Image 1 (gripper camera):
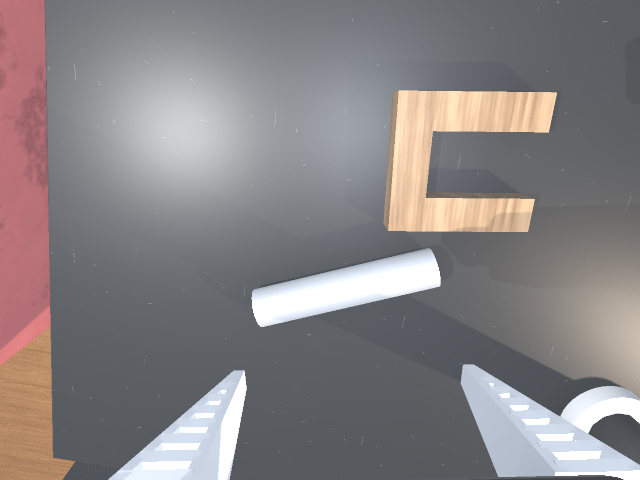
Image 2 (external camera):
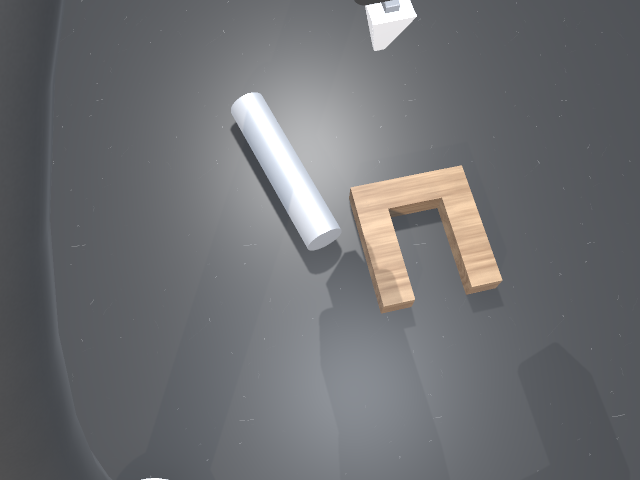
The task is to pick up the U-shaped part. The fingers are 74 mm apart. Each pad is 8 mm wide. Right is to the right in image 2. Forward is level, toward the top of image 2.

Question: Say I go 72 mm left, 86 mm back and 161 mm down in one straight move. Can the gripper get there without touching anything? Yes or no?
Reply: Yes
